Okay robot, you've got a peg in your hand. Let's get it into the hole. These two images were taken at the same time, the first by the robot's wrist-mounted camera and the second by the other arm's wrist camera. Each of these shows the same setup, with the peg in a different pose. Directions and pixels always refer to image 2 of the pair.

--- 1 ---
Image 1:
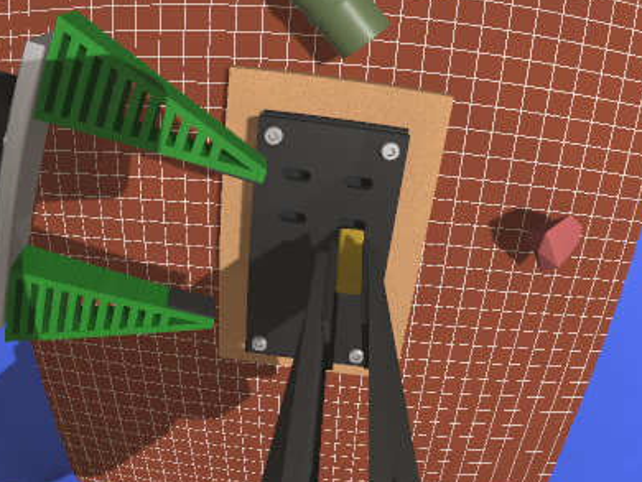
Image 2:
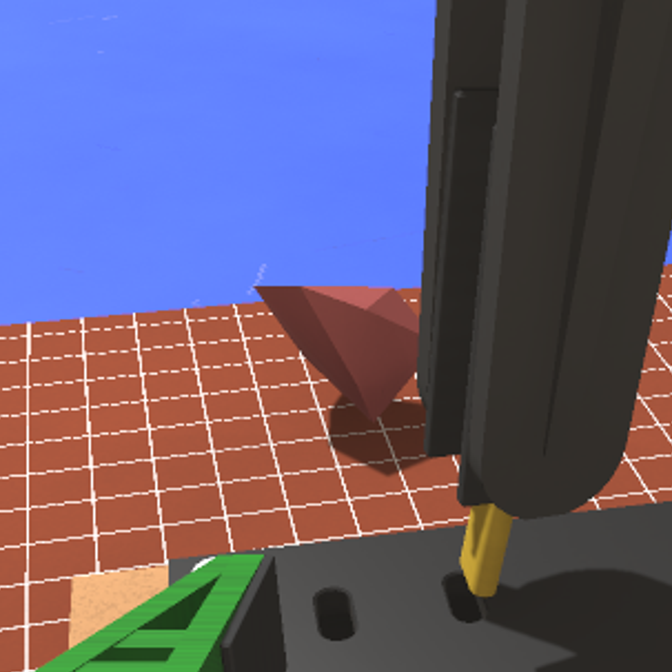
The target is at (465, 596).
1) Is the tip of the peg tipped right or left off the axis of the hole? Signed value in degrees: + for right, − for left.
-10
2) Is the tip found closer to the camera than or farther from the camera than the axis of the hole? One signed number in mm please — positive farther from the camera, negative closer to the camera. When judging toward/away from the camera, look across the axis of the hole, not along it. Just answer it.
0.3

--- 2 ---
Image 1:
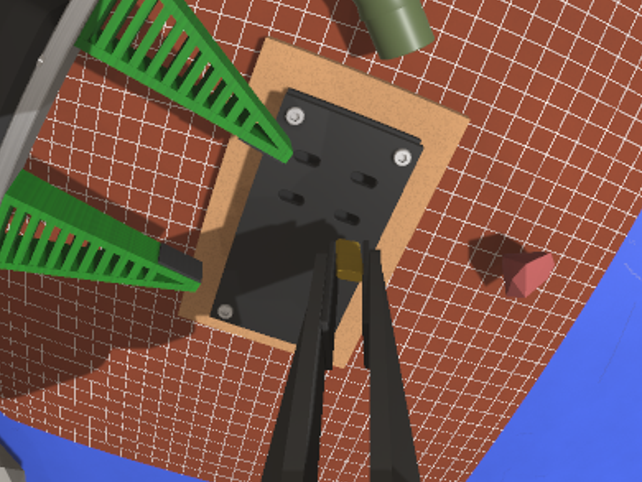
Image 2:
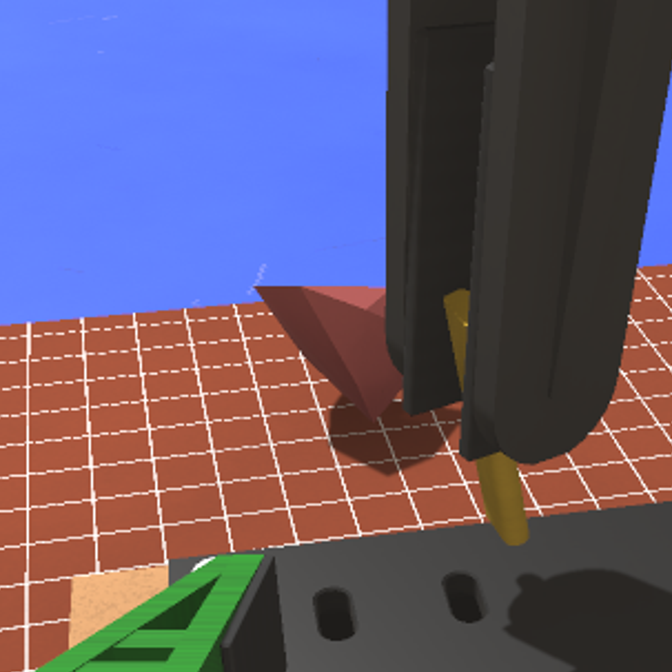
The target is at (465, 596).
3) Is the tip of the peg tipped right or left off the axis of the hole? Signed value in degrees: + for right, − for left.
9
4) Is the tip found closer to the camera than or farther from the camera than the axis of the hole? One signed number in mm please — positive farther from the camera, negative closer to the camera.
3.8

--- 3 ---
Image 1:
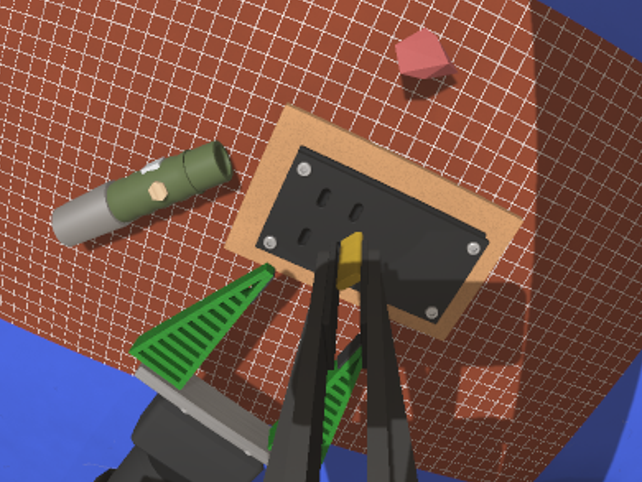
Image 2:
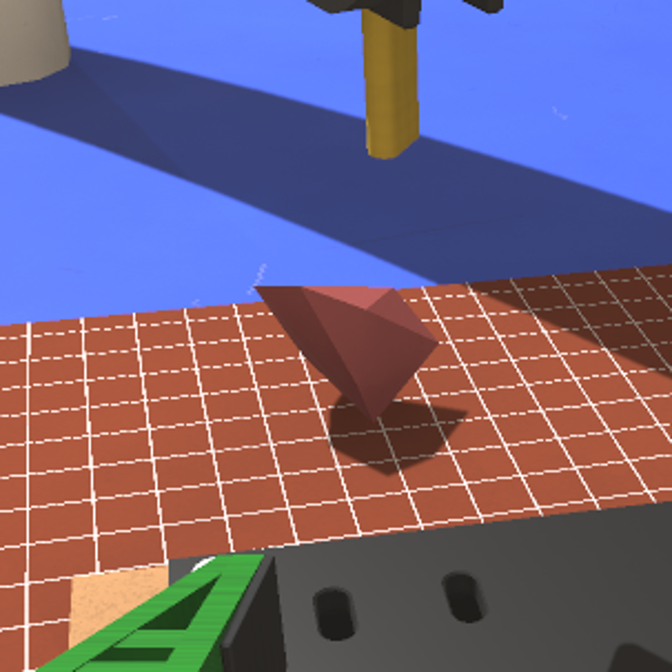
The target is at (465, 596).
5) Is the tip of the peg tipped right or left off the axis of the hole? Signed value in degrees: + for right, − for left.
0
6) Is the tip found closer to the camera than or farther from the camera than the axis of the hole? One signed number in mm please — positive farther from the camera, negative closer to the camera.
9.2

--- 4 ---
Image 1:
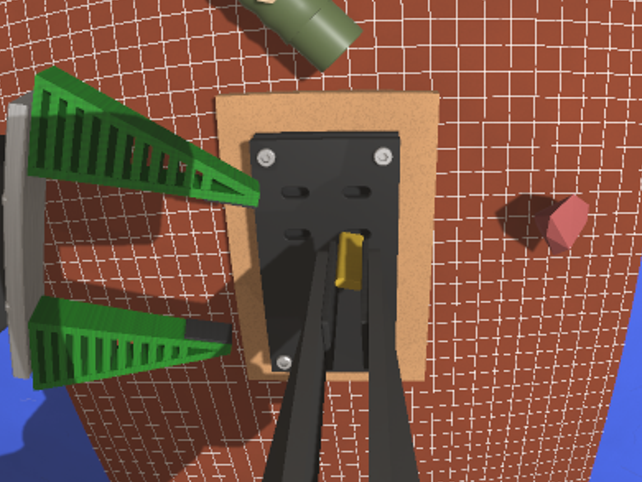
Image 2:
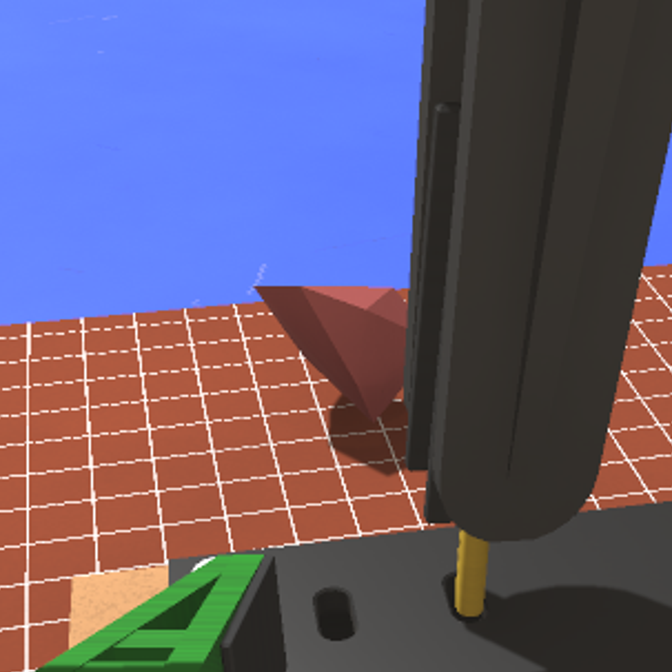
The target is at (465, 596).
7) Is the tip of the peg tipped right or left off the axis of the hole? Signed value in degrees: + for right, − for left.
-4
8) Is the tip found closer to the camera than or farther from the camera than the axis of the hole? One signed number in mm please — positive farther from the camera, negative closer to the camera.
-1.7

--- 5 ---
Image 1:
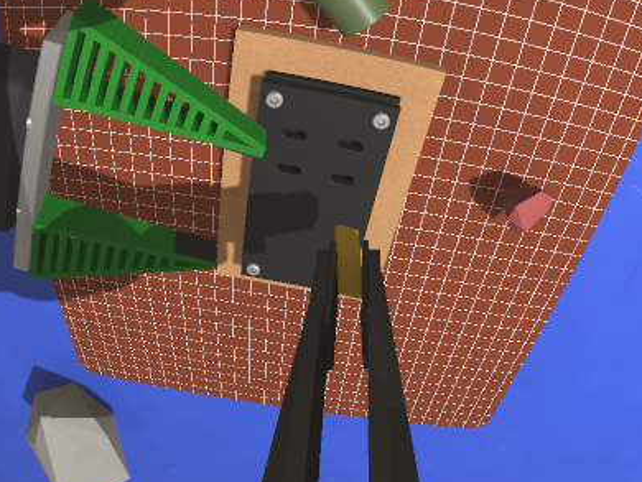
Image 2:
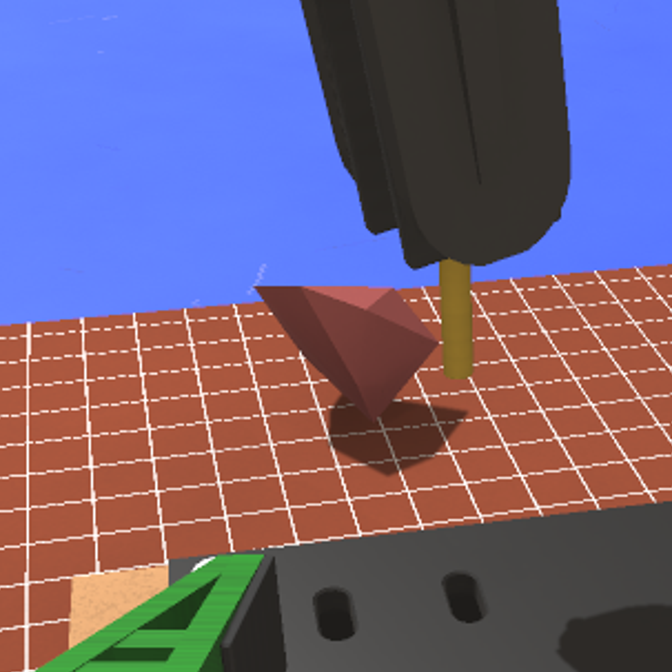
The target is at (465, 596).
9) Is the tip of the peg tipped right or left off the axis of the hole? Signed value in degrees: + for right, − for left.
2
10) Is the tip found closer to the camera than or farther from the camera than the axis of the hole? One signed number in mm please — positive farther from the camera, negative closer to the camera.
3.9
